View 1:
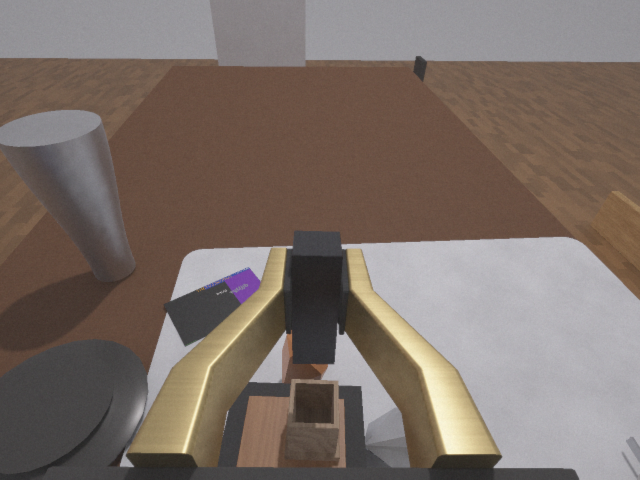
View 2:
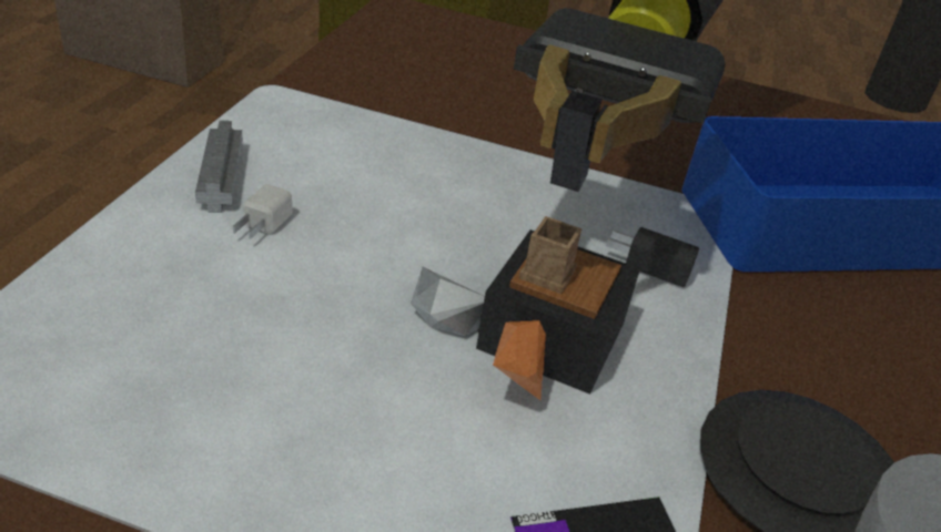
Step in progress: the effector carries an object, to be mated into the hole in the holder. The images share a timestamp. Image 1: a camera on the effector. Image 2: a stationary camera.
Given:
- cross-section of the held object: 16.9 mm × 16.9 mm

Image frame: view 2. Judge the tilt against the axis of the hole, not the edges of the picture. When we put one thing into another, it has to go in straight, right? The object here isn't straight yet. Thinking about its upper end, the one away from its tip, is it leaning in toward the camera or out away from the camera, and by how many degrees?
In toward the camera, 9 degrees.
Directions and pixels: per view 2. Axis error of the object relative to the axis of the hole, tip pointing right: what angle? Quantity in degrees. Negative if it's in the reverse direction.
2
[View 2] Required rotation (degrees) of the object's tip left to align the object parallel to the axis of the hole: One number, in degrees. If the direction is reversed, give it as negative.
2
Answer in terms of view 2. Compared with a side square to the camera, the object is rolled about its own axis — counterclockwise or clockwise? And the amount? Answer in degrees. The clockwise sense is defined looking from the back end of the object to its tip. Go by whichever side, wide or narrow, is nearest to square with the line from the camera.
12 degrees clockwise
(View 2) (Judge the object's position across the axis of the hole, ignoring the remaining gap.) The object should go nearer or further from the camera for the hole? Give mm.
Further, 3.8 mm.
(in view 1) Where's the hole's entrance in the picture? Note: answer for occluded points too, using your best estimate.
(313, 402)
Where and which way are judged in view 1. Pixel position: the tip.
(313, 348)
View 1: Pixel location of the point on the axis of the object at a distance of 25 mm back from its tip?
(315, 302)
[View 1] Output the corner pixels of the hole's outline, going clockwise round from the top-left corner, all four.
(295, 382), (333, 384), (334, 423), (292, 422)
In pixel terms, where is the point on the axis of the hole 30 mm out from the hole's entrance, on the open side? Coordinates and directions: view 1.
(314, 368)
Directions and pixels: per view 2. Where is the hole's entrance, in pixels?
(557, 231)
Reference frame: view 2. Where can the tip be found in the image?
(568, 179)
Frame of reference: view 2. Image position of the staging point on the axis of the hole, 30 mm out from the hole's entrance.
(566, 189)
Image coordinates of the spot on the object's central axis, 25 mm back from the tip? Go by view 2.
(574, 144)
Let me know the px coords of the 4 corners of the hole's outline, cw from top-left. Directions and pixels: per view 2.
(547, 218), (577, 228), (567, 245), (536, 234)
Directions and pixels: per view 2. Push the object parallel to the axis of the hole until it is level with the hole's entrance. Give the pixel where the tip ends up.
(556, 235)
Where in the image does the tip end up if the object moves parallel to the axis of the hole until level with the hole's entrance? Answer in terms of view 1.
(312, 394)
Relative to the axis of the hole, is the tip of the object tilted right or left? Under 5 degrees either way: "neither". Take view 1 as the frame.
neither
